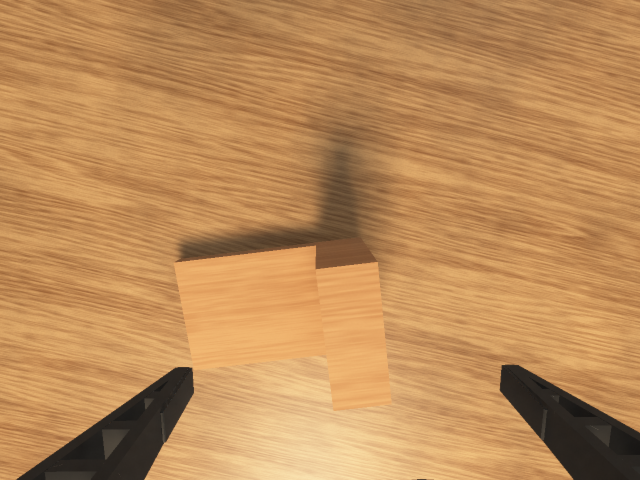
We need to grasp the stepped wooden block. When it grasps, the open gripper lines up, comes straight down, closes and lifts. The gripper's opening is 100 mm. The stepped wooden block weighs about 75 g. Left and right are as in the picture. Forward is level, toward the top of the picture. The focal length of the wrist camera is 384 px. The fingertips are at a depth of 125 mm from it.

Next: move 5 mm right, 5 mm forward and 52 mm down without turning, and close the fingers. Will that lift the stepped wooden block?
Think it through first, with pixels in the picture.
Open fingertips: (239, 309) and (457, 308)
Their height above the table: 34 mm
Way in: clear.
The fingers overlap it by 26 mm from their tips.
Width at the pads: 24 mm
Once gripped, the pads press on it about 5° from head-on.
Weight: about 75 g
Center of mass: (315, 310), 15 mm horizontally from the middle of where it's gripped
The pads can hold that.
Answer: Yes.
